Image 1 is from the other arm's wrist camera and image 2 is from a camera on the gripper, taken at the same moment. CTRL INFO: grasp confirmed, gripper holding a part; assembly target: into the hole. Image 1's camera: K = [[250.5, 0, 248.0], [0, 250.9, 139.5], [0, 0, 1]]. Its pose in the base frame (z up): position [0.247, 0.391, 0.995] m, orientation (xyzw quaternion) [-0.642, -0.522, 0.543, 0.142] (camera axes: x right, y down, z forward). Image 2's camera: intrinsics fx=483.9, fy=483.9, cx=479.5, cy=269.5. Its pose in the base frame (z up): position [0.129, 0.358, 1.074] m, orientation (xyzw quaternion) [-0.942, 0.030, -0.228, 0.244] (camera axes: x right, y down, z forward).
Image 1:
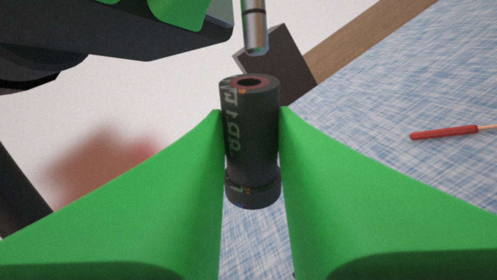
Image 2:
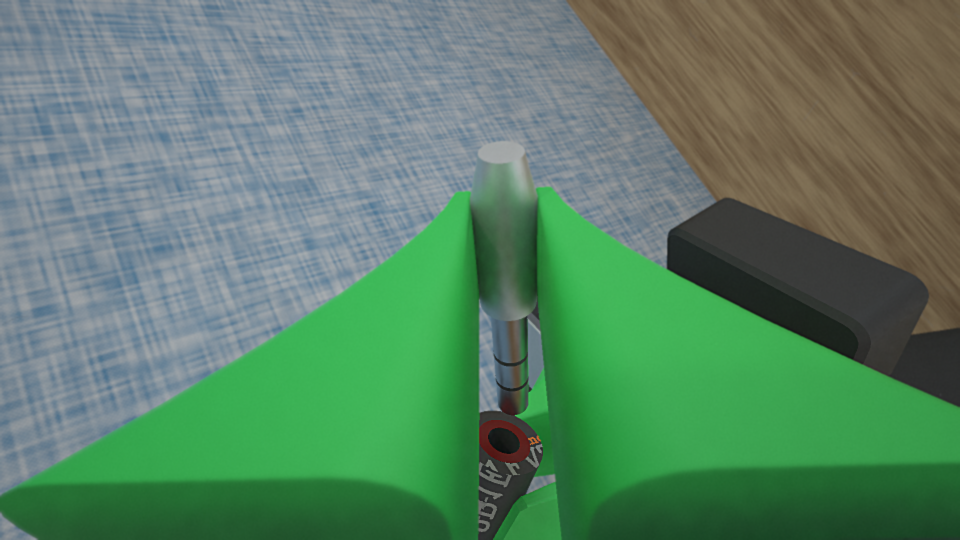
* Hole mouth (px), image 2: (504, 440)
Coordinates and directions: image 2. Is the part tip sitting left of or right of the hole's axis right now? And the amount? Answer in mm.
Left, 1.0 mm
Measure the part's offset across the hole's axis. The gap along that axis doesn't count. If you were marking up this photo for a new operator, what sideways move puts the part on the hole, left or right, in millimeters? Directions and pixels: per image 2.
Right, 1.0 mm
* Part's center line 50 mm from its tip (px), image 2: (503, 196)
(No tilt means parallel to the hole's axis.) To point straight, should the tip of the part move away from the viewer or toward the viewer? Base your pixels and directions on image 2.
toward
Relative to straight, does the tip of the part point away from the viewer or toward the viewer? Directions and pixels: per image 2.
away
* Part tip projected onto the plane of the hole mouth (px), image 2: (502, 431)
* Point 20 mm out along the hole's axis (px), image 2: (534, 365)
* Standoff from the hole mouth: 7.7 mm
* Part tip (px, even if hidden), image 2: (513, 404)
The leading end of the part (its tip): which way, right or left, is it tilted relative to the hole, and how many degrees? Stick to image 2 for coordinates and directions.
Right, 13°
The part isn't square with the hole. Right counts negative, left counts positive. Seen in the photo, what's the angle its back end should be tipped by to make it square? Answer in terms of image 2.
-13°
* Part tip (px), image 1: (256, 54)
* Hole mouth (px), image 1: (249, 82)
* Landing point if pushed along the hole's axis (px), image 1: (257, 83)
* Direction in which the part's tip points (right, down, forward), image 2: [0.07, 0.75, 0.65]
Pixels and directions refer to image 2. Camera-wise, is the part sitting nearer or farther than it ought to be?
farther
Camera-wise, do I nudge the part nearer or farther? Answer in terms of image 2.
nearer
